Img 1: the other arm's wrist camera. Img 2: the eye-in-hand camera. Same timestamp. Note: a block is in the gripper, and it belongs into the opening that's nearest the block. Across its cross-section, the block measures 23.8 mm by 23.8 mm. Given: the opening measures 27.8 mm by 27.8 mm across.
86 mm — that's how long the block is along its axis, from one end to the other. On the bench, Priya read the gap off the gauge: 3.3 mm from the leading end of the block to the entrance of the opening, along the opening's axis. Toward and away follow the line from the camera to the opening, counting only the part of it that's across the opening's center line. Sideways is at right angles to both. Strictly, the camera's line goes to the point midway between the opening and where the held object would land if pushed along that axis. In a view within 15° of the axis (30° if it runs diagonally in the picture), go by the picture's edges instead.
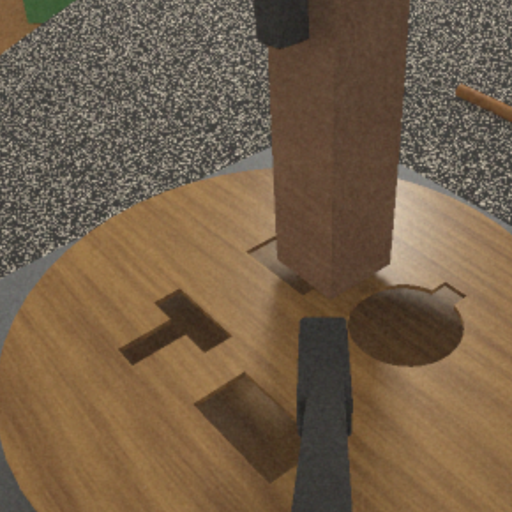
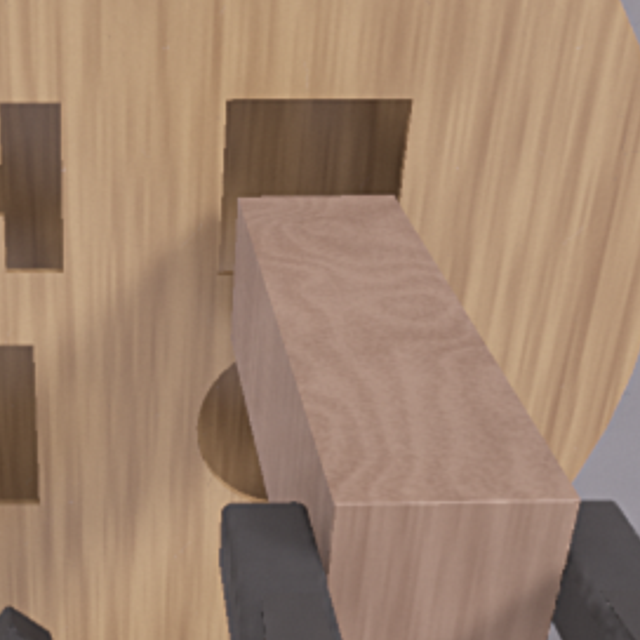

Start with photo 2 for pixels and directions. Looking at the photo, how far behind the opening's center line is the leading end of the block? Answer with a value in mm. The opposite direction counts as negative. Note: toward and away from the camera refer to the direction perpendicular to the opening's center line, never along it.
10.6
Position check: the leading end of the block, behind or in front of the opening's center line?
Behind
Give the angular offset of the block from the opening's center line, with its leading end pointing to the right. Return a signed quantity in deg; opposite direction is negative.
-1
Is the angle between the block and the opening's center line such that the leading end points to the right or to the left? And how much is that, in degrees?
Left, 1°
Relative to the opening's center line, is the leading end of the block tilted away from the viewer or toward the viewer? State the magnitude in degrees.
Toward, 1°
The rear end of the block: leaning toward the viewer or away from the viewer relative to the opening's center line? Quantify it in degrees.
Away, 1°
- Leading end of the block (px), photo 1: (333, 262)
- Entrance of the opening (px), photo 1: (308, 253)
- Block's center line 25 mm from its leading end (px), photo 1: (334, 192)
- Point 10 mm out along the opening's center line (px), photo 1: (307, 227)
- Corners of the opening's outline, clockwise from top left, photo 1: (245, 251), (312, 215), (371, 254), (302, 295)
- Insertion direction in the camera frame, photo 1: [0.03, 0.71, 0.70]
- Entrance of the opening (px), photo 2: (311, 190)
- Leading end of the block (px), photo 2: (309, 269)
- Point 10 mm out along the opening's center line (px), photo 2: (320, 212)
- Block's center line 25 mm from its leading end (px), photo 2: (336, 337)
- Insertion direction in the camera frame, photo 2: [0.00, -0.54, 0.84]
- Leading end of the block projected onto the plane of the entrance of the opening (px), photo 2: (306, 261)
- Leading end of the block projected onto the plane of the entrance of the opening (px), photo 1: (333, 270)
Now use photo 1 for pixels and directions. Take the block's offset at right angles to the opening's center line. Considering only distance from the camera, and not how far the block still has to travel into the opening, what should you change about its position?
Move it farther from the camera
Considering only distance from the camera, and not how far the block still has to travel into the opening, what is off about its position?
It is too close to the camera
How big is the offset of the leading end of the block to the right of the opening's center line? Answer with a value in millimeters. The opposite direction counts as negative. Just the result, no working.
7.7
